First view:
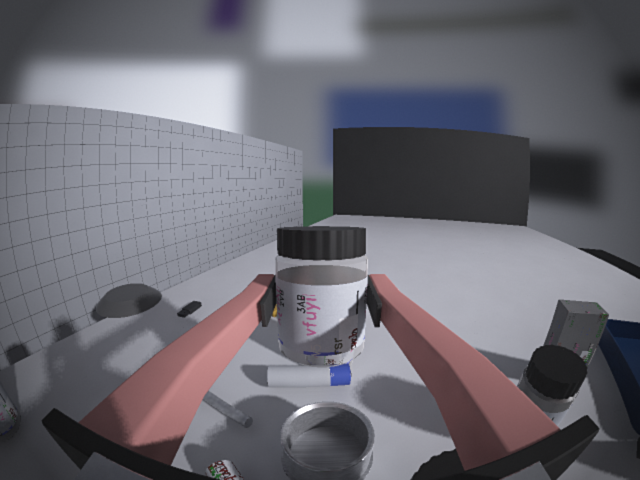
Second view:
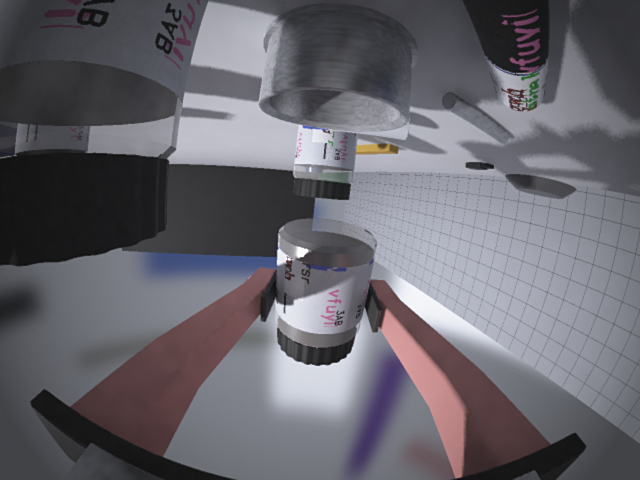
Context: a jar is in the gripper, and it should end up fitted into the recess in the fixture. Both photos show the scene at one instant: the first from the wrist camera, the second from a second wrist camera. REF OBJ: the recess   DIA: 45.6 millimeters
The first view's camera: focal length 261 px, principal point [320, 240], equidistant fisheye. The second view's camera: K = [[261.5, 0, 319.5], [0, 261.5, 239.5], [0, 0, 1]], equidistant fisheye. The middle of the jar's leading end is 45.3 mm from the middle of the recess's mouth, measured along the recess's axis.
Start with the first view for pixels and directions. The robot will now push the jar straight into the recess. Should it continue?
Not yet. Tilt the jar's rear end 7 degrees nearer to the camera, pivoting on its leading end. Move the jar 3.6 mm to the right and 24.0 mm nearer to the camera. Then slide it straight in.
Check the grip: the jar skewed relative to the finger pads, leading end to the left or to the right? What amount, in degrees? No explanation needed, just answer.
0 degrees
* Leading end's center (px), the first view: [321, 346]
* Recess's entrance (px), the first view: [327, 433]
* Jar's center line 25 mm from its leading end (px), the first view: [321, 303]
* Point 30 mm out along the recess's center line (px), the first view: [328, 398]
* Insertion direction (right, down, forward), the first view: [0.01, 0.98, 0.21]
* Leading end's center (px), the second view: [328, 230]
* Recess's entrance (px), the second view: [333, 114]
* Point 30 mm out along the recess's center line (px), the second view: [324, 198]
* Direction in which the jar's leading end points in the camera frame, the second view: [0.10, -0.94, -0.33]
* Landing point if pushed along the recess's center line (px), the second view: [339, 129]
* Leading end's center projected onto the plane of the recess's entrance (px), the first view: [321, 403]
